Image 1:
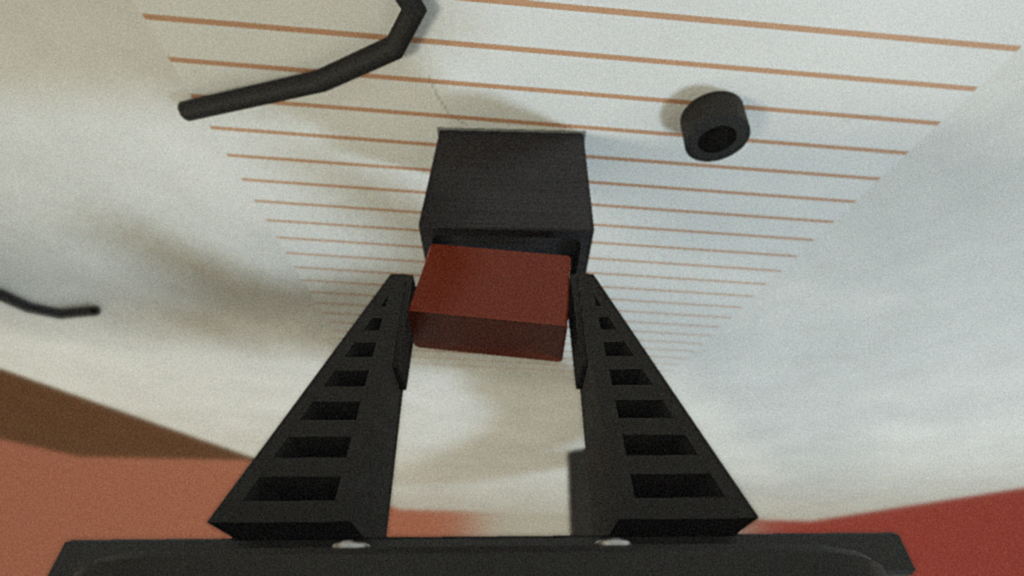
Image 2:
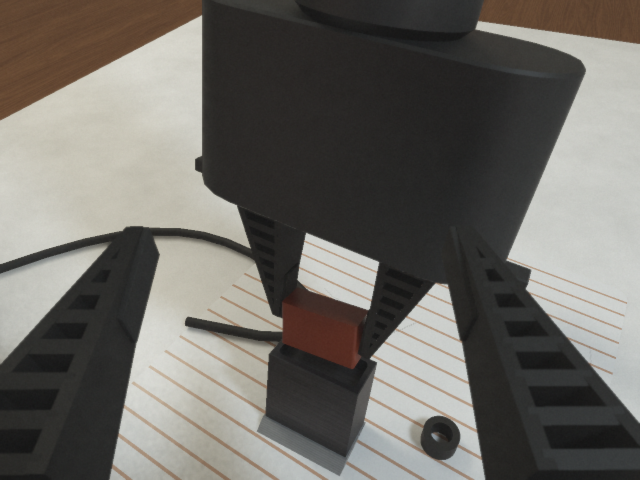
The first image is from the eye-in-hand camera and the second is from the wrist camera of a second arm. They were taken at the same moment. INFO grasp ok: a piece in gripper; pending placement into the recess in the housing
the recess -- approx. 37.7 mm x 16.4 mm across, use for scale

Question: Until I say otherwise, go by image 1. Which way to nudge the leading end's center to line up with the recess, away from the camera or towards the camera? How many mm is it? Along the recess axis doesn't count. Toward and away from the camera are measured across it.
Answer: 1.2 mm away
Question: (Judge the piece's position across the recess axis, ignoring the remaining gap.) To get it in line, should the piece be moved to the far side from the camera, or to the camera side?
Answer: To the far side from the camera, 1.2 mm.
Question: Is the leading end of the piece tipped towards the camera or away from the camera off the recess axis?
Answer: Away
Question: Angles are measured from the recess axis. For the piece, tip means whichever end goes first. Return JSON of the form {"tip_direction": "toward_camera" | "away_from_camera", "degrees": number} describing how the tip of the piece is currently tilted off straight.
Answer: {"tip_direction": "away_from_camera", "degrees": 3}
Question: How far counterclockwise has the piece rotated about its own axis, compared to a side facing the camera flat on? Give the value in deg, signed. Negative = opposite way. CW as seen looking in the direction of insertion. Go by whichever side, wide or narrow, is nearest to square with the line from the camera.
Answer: 8
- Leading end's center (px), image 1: (499, 269)
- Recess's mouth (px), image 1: (506, 259)
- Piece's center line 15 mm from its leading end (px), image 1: (491, 314)
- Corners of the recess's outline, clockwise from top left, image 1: (430, 234), (582, 238), (574, 281), (437, 277)
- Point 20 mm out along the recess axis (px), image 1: (502, 321)
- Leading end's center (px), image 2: (322, 346)
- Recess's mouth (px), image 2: (323, 357)
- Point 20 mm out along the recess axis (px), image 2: (328, 323)
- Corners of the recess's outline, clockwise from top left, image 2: (295, 330), (369, 363), (354, 388), (277, 352)
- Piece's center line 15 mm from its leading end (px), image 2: (324, 319)
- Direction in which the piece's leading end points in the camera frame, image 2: [-0.04, 0.89, 0.46]
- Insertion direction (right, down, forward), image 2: [-0.10, 0.84, 0.53]
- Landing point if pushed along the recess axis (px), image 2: (321, 354)
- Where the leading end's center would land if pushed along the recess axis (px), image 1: (500, 255)
